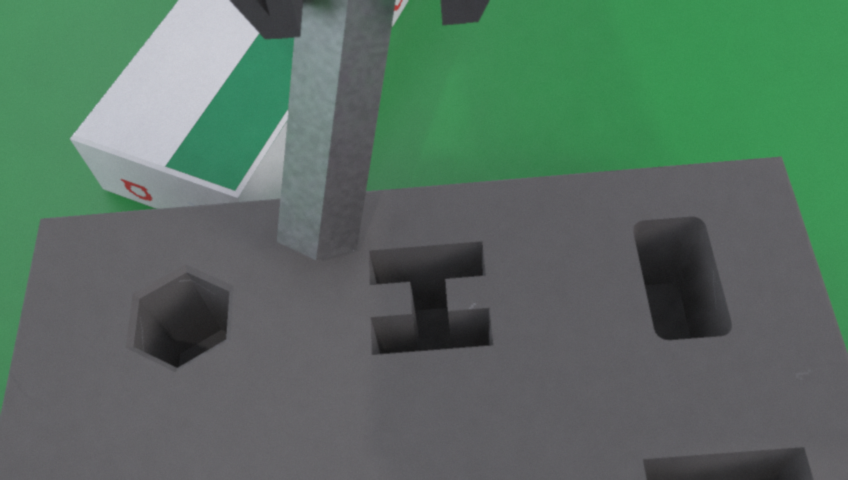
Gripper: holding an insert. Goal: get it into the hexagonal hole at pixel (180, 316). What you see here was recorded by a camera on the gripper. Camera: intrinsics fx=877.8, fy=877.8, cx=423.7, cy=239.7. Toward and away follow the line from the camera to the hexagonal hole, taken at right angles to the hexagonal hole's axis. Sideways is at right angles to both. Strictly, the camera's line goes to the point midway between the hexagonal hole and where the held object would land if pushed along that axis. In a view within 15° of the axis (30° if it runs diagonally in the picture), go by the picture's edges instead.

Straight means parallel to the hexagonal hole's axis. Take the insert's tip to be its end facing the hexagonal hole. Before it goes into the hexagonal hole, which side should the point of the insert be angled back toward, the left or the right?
It should be angled back toward the right.
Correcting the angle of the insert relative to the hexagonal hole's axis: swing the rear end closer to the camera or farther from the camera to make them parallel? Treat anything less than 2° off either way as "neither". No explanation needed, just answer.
Closer
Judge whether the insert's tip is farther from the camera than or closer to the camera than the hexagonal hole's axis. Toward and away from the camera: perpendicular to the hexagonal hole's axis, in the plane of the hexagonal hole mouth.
Farther
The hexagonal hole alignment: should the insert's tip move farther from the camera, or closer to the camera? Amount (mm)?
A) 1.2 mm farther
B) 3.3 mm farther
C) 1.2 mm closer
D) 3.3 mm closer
C
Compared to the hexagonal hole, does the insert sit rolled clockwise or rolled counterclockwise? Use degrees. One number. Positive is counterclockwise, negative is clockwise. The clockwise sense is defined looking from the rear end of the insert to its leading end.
-1
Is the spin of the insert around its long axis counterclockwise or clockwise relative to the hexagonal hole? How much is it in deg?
1° clockwise
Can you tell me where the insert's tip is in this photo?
(318, 231)
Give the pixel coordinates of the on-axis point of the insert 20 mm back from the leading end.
(334, 100)
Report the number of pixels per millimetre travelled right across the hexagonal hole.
7.9
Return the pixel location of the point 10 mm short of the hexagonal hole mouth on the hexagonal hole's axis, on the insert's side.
(155, 279)
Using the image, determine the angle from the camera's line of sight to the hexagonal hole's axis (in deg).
32
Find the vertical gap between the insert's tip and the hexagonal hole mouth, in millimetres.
2.5
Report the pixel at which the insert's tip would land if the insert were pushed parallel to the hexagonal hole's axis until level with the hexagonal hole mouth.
(321, 241)
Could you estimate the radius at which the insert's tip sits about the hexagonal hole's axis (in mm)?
21.0
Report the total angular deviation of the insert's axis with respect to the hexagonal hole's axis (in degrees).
26
